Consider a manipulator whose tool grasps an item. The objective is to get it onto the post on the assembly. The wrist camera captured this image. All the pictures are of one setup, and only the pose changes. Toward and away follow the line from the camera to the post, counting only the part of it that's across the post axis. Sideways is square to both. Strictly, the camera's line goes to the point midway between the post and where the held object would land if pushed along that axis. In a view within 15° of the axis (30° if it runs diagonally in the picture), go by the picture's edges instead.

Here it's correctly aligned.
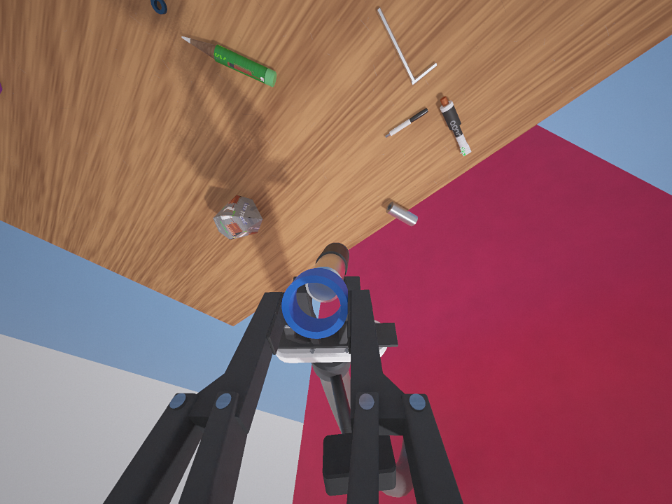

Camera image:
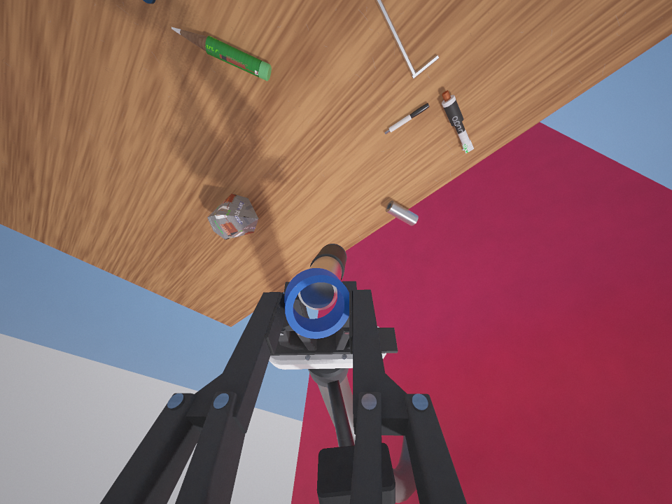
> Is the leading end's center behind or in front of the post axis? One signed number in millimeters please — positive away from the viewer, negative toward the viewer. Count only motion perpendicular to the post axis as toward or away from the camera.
0.0
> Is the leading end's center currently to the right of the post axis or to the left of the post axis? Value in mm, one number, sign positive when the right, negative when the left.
0.0
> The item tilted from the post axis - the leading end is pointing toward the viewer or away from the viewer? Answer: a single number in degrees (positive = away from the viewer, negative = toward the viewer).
8
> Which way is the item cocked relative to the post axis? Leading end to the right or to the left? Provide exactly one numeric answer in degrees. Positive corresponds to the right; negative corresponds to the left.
-16
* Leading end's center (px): [315, 296]
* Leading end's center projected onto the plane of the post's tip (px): [317, 292]

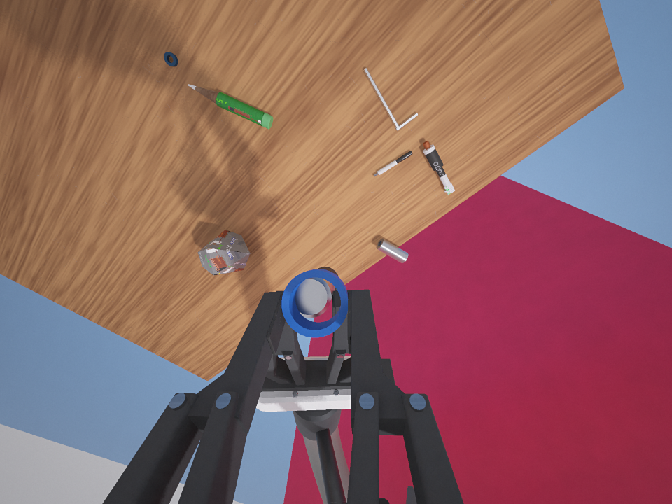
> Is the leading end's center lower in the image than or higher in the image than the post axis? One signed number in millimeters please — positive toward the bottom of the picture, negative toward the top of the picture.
0.9
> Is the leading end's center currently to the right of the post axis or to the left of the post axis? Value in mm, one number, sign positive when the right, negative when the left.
4.8
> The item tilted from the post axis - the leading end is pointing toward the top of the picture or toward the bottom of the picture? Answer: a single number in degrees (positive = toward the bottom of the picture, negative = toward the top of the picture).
0
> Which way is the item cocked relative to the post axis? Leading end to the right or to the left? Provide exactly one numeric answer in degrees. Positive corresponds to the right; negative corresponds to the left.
0
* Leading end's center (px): [318, 298]
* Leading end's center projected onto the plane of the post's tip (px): [318, 298]

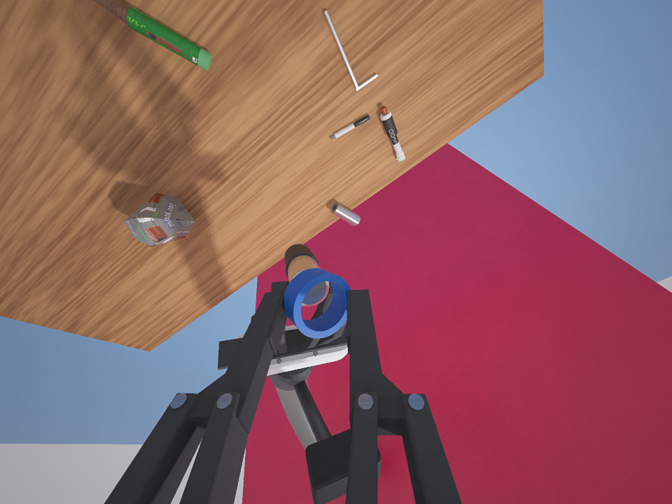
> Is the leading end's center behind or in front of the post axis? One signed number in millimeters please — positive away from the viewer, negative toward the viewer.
0.4
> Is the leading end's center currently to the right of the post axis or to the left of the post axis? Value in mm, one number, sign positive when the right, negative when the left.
-0.5
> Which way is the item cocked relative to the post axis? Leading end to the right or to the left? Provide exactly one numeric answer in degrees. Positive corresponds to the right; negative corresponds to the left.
-17
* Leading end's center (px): [312, 297]
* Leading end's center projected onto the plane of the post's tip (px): [309, 289]
